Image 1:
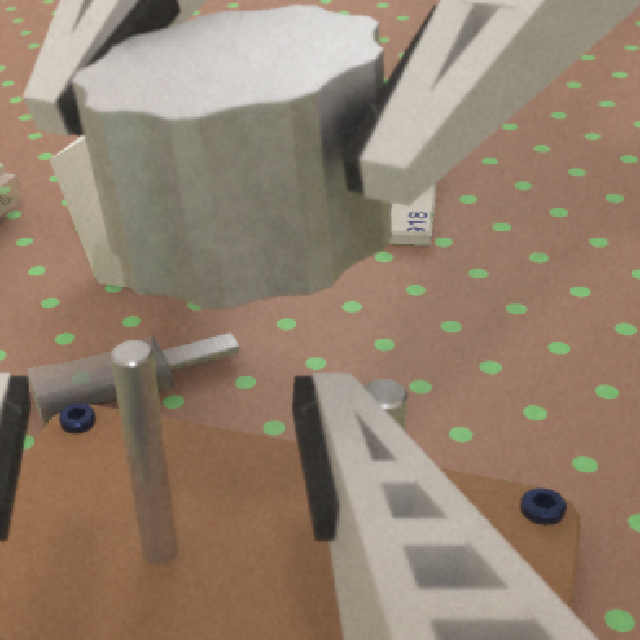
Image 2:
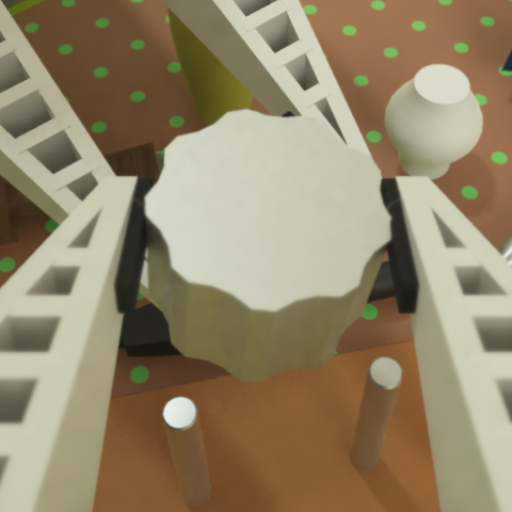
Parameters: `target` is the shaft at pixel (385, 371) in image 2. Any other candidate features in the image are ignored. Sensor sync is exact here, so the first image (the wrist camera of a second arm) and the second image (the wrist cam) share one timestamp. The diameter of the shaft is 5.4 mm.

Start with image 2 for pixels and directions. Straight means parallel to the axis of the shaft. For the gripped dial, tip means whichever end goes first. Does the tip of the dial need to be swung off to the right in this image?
Yes.

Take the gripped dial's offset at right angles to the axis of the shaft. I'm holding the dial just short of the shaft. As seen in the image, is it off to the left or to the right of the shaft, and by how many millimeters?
To the left, 19.6 mm

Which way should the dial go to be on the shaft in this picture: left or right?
right
